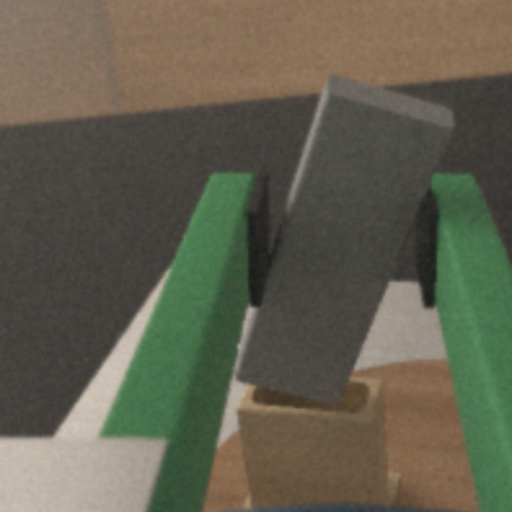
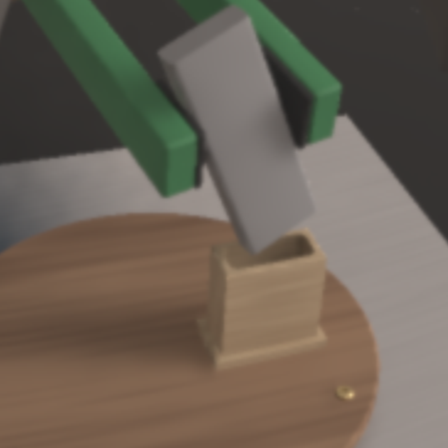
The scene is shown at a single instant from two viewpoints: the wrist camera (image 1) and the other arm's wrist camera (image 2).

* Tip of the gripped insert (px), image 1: (288, 379)
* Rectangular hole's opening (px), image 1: (310, 393)
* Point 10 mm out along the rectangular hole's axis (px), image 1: (306, 350)
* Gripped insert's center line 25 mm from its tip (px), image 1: (327, 273)
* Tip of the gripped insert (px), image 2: (278, 225)
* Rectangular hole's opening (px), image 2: (268, 251)
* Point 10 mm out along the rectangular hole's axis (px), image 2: (271, 217)
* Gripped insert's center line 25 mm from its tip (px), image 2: (248, 150)
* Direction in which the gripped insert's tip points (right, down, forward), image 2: [0.31, 0.81, 0.50]
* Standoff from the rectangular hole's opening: 5 mm
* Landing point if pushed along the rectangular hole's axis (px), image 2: (276, 241)
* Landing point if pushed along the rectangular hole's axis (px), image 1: (290, 401)

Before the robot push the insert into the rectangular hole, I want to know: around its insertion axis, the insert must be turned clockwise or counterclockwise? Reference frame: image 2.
Clockwise

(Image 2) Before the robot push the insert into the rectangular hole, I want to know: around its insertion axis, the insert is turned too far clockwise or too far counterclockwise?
Too far counterclockwise

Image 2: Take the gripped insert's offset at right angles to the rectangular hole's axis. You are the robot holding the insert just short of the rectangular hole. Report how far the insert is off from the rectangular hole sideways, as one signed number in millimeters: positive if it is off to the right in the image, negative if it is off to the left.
+2 mm

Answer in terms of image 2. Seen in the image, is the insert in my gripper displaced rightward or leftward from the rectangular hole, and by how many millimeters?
Rightward, 2 mm

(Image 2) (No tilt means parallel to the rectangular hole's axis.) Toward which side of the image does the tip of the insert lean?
Right

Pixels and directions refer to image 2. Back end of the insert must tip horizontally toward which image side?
Right

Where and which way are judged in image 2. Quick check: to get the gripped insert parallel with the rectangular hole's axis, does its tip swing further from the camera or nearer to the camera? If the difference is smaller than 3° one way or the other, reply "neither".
Nearer

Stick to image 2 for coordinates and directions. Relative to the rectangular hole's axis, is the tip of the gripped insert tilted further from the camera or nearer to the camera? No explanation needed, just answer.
Further

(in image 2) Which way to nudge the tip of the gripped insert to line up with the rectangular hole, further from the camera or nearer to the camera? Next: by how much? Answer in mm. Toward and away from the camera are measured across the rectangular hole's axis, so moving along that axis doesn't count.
4 mm nearer

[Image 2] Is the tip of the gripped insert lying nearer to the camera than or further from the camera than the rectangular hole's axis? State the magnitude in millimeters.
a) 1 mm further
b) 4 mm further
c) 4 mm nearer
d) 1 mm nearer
b
